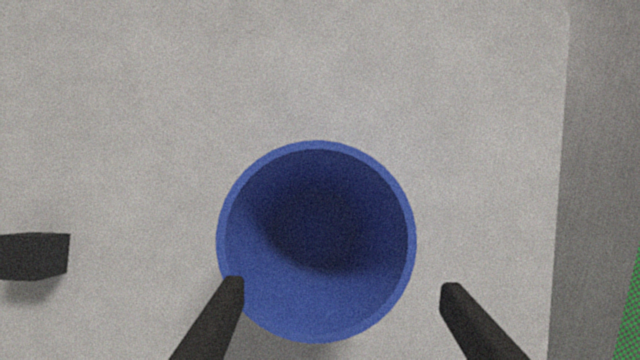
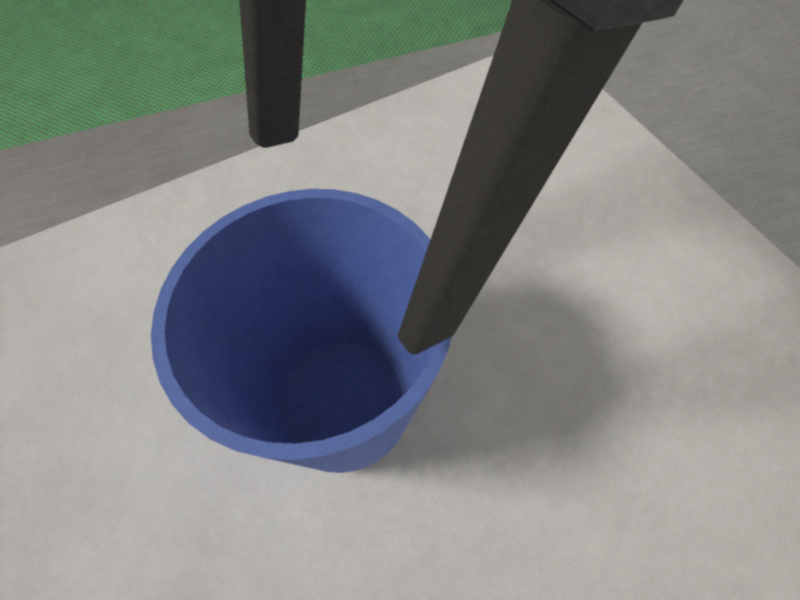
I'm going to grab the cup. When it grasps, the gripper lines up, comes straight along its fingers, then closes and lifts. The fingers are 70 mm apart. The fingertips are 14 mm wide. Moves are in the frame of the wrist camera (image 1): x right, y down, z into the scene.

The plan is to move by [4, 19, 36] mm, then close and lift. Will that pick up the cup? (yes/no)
no
